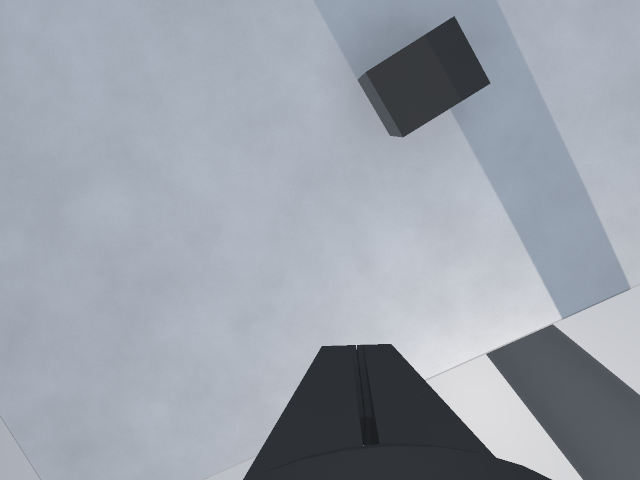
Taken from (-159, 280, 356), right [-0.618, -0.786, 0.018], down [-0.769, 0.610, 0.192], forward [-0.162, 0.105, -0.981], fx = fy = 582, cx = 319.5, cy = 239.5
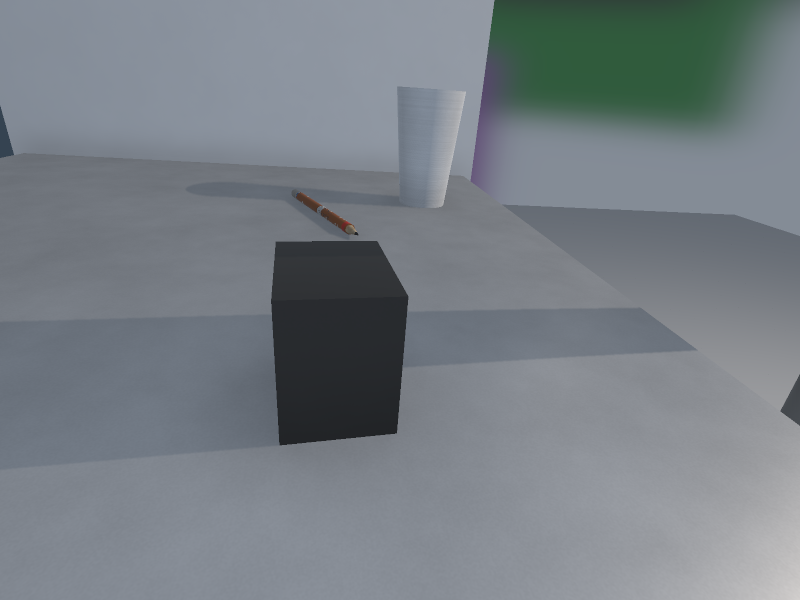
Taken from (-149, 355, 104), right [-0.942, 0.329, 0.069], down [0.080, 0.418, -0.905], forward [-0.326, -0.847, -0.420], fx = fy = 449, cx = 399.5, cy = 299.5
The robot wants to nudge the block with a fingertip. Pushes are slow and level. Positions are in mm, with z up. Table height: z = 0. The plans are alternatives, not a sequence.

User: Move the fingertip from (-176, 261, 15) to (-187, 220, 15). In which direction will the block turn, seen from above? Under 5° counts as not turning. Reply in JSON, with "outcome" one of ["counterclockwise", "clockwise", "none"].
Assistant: {"outcome": "counterclockwise"}

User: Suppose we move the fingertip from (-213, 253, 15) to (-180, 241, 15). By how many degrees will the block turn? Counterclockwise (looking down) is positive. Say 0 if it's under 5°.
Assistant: -22
